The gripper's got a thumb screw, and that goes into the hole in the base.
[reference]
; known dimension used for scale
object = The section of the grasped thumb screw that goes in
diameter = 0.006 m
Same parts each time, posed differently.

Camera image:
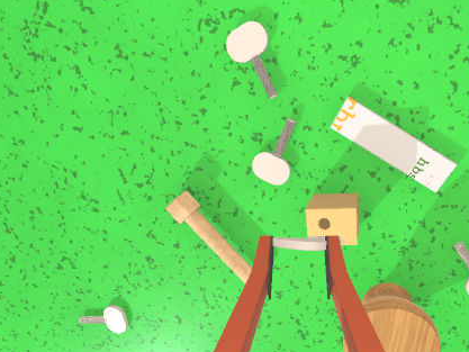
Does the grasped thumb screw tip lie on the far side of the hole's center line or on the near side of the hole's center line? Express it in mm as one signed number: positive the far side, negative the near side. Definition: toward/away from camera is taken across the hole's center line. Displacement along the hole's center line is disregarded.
-2.5
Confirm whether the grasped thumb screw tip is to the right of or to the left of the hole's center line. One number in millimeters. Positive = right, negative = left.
9.4
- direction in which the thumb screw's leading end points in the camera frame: [0.60, -0.02, 0.80]

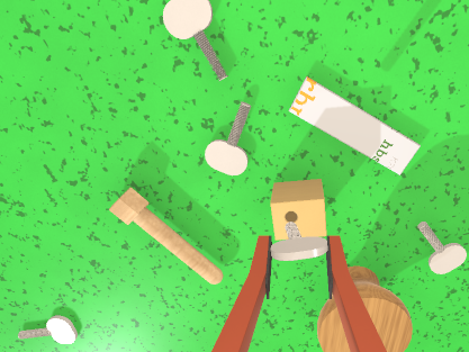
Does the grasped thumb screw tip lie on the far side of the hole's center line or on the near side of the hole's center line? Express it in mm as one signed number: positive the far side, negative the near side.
0.1
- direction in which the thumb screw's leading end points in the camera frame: [-0.13, -0.32, 0.94]

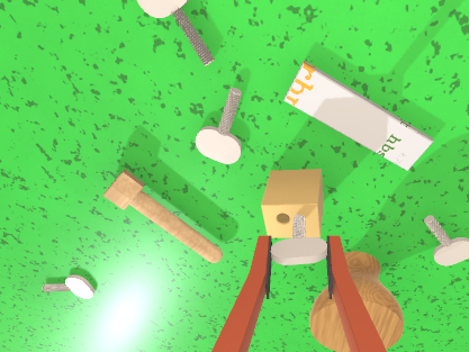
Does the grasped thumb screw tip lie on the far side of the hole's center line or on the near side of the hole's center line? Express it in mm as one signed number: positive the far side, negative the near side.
-2.5
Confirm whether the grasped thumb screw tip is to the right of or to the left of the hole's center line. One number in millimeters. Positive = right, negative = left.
7.9
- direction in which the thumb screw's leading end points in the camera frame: [0.00, -0.47, 0.88]

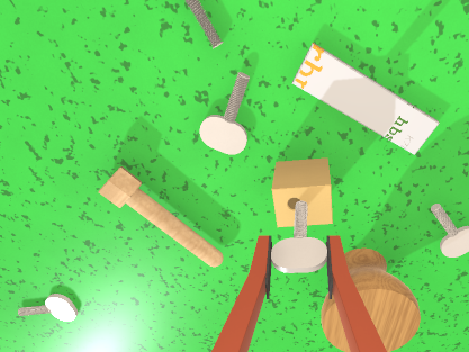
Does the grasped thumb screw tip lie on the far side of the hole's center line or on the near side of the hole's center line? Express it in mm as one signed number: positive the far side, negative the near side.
-0.3
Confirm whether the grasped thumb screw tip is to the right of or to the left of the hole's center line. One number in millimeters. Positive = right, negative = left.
3.4
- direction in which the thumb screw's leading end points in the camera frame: [0.04, -0.74, 0.67]
